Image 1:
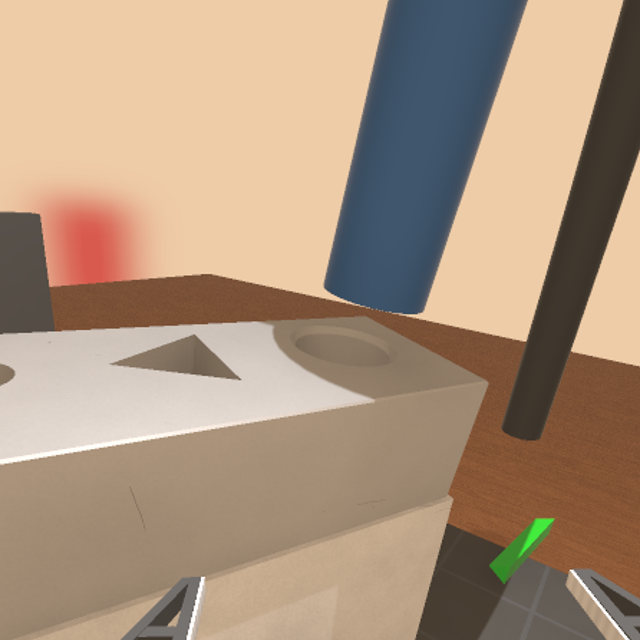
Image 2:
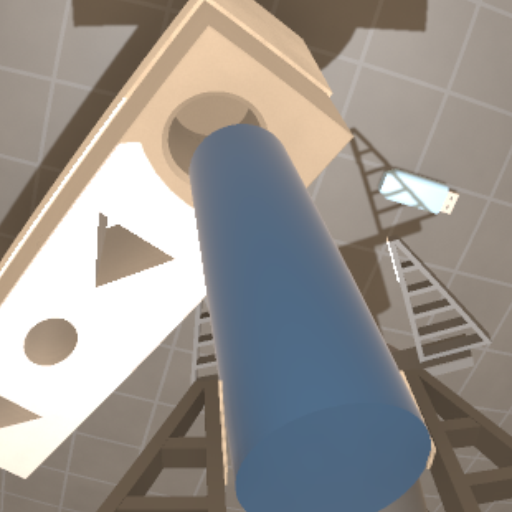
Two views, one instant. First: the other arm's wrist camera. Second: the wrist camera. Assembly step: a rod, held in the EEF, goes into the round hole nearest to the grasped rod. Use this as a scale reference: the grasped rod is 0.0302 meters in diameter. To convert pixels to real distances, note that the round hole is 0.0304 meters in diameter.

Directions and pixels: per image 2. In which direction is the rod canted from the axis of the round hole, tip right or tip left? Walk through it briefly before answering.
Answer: Tip at (239, 172)
50 mm back along its center line: (269, 260)
If it were straight, that would be at (257, 268)
The difference has a component of 12.7 px right
At about 4.42 px/mm, that's 12.7 / 4.42 = 2.9 mm
Its rear end leans asin(2.9 / 50) = 3° that way, so its tip points left
Answer: left
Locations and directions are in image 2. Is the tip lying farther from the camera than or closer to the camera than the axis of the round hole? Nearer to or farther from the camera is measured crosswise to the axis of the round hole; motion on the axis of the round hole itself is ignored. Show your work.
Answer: Image 2: tip at (239, 172), round hole at (215, 142)
Image 1: tip at (373, 296), round hole at (343, 344)
Let g be the gap along the axis, d the offset away from image 2's camera, and s the offset to the right in image 2
s ≈ 6.1 mm
In image 2 it looks 9.5 mm out along the axis: 0.4 g + 0.92 d - 0.04 s = 9.5
In image 1 it looks 15.0 mm out along the axis: 0.95 g - 0.33 d - 0.02 s = 15.0
Solving: g = 17.0 mm, d = 3.2 mm
Answer: farther
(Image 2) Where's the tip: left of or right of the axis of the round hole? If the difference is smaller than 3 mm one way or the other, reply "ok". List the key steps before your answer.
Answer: Tip at (239, 172), round hole at (215, 142)
Gap along the axis ≈ 17.1 mm
Pushed straight in, it lands at (235, 148)
Its miss has a component of 19.0 px right
Scale that way ≈ 3.13 px/mm
Offset = 19.0 / 3.13 = 6.1 mm
Answer: right
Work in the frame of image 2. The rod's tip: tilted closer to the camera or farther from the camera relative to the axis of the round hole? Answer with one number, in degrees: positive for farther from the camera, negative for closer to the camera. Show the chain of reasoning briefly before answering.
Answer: Tip at (239, 172)
50 mm back along its center line: (269, 260)
If it were straight, that would be at (257, 268)
The difference has a component of 6.0 px closer to the camera
At about 3.62 px/mm, that's 6.0 / 3.62 = 1.7 mm
Its rear end leans asin(1.7 / 50) = 2° that way, so its tip points farther from the camera
Answer: +2
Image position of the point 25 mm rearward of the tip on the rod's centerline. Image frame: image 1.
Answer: (399, 204)
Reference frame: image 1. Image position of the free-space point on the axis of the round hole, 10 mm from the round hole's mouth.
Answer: (349, 313)
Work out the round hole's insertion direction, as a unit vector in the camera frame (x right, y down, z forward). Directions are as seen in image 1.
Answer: [-0.14, 0.86, 0.50]
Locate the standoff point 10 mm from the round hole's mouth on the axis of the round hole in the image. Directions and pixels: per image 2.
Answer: (217, 155)
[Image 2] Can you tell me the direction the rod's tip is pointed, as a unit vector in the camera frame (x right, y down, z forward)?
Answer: [-0.07, -0.44, 0.90]
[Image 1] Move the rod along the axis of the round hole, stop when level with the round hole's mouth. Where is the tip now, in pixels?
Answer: (361, 351)
